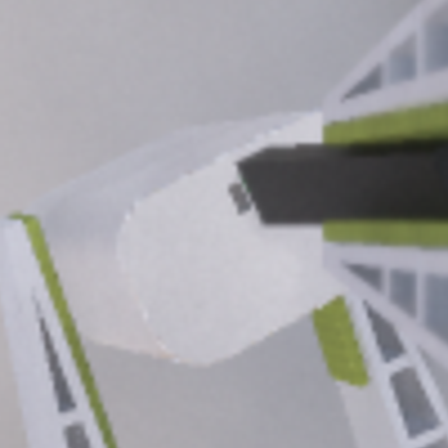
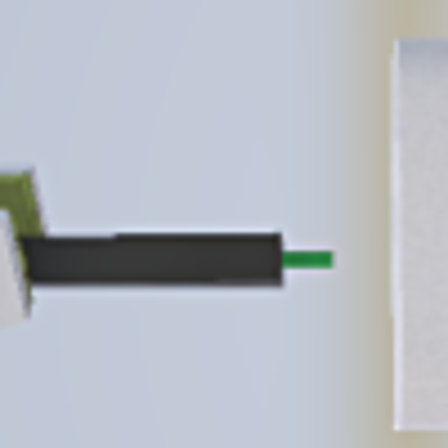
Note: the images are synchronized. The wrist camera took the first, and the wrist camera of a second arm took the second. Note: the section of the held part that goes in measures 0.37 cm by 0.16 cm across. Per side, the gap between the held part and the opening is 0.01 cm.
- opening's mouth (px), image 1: (239, 197)
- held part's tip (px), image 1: (251, 186)
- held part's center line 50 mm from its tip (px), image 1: (437, 180)
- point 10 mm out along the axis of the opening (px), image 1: (269, 196)
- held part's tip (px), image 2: (333, 260)
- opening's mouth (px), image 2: (393, 256)
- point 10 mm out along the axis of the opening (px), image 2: (292, 257)
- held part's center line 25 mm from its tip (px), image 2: (73, 262)
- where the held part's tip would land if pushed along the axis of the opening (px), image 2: (393, 259)
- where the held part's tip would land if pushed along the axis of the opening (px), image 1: (233, 187)
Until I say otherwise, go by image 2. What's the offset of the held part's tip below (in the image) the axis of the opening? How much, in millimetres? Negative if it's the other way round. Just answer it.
0.3
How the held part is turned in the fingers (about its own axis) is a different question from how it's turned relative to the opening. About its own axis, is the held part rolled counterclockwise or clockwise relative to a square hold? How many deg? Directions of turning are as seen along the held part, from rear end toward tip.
Can't tell exactly from this view: probably between 3.0 degrees counterclockwise and 39.0 degrees counterclockwise. A closer look or another angle would help.
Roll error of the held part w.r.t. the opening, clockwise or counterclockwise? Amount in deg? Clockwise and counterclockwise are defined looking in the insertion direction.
Can't tell exactly from this view: probably between 23.0 degrees clockwise and 13.0 degrees counterclockwise. A closer look or another angle would help.
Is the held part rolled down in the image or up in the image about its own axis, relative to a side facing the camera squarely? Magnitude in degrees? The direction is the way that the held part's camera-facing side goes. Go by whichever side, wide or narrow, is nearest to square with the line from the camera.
Can't tell exactly from this view: probably between 28.0 degrees up and 29.0 degrees down. A closer look or another angle would help.
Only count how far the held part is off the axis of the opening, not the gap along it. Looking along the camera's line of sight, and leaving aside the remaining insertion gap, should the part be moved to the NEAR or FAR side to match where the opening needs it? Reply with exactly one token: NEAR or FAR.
NEAR
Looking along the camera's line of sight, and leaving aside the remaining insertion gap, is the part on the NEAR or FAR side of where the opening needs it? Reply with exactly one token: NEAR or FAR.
FAR
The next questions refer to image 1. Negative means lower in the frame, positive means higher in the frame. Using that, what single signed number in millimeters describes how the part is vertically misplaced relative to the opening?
+1.3 mm
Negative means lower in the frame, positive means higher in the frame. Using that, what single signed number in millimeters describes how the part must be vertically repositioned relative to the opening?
-1.3 mm
